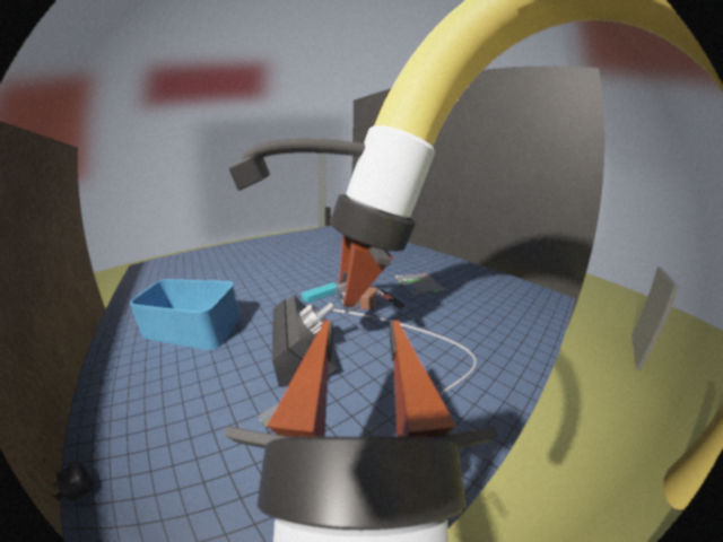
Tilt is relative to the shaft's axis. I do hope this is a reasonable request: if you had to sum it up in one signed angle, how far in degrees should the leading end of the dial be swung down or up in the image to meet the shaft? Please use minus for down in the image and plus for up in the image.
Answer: -17°

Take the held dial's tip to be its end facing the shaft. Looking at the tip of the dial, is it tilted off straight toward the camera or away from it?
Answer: Toward
